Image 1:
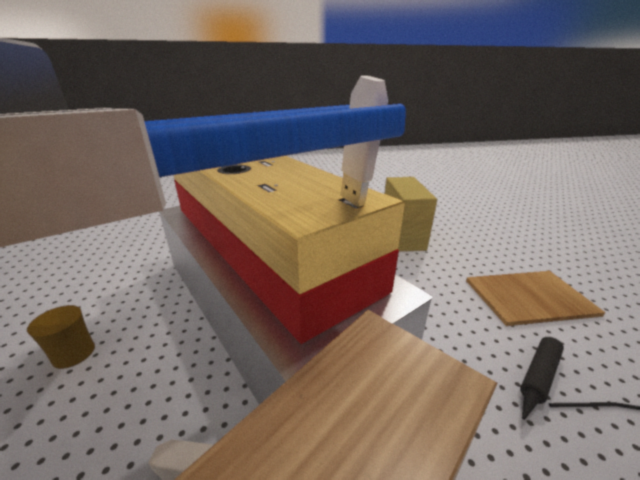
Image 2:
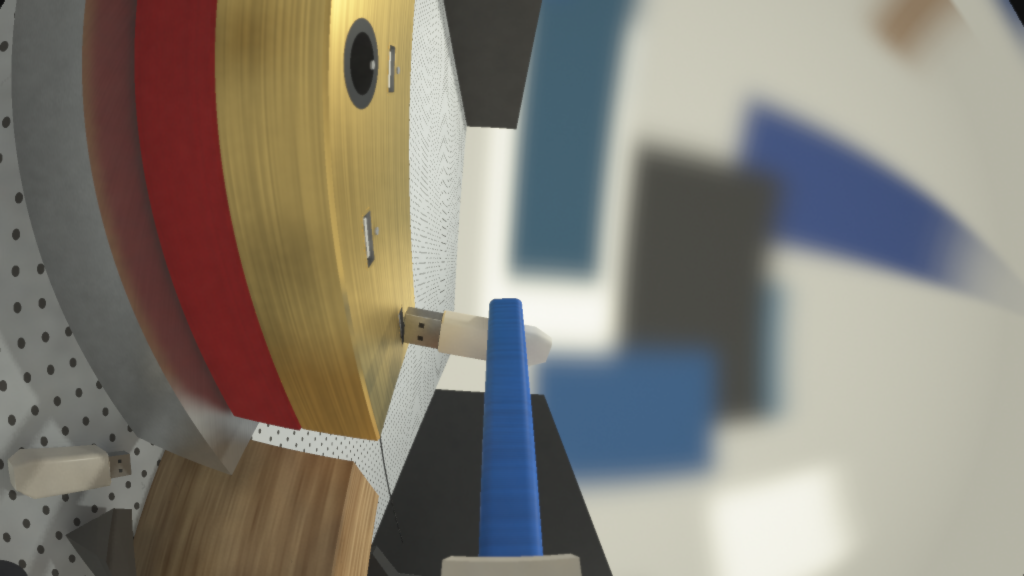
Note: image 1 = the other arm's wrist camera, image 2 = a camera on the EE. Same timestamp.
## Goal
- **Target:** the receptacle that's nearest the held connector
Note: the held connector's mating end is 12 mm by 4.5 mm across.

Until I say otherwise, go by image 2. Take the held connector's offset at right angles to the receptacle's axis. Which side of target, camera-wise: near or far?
Far.
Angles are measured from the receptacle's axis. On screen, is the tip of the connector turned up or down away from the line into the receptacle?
up
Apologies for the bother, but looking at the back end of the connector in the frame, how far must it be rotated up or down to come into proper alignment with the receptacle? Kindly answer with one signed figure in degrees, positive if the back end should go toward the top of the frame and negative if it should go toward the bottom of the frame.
+7°
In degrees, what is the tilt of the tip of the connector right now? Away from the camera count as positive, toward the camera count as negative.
-5°
